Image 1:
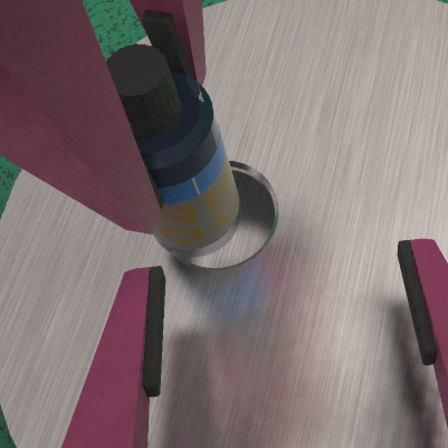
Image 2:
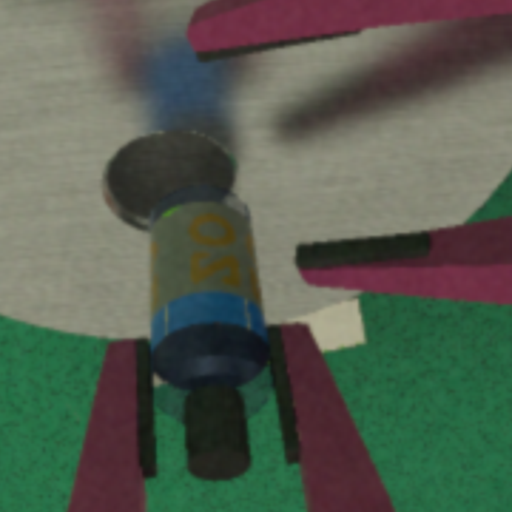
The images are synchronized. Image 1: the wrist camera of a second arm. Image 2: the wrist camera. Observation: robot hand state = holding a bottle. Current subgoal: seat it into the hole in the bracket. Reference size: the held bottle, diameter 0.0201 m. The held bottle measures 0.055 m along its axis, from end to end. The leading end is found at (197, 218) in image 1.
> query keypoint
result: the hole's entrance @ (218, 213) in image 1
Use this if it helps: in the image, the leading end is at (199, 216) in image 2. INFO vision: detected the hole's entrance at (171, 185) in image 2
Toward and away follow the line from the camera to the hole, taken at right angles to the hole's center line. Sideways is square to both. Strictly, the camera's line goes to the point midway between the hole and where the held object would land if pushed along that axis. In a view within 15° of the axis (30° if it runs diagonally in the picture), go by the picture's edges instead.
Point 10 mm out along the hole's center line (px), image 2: (173, 220)
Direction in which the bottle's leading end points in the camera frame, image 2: [-0.10, -0.70, 0.70]
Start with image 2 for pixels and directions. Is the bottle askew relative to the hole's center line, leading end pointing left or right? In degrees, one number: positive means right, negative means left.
+1
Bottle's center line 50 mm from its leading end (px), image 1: (142, 88)
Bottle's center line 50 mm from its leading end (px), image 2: (216, 437)
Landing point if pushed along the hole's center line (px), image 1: (203, 231)
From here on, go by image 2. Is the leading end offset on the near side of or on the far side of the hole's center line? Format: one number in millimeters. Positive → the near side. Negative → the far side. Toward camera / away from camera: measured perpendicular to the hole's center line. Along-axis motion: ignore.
-2.1
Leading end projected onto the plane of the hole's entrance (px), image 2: (197, 191)
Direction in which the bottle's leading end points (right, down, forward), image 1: [0.02, 0.48, 0.88]
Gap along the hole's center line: 7.5 mm
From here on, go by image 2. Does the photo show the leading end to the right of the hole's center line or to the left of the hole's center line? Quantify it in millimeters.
Right, 5.1 mm
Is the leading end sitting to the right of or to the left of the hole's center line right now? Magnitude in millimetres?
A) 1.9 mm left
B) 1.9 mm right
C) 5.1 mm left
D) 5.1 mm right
D
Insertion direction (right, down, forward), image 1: [0.03, 0.47, 0.88]
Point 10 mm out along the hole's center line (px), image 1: (211, 194)
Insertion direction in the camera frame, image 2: [-0.11, -0.70, 0.70]
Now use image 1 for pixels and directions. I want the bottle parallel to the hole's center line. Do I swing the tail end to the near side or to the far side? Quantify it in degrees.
0°
